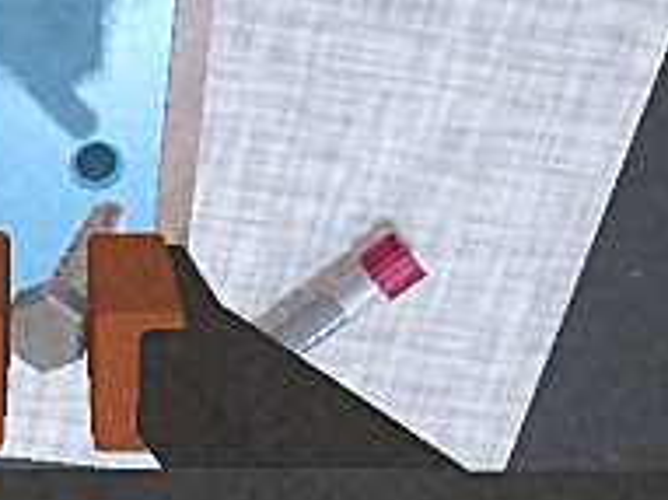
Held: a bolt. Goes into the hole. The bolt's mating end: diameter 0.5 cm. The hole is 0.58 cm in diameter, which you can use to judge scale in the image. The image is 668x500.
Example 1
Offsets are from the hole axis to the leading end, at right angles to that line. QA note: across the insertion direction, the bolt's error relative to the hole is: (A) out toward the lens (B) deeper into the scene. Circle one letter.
A

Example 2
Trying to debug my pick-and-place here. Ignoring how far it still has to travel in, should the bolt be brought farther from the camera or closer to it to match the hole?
Farther

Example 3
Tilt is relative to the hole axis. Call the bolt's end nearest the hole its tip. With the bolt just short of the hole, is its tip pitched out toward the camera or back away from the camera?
Back away from the camera

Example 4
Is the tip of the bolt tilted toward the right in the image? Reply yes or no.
yes
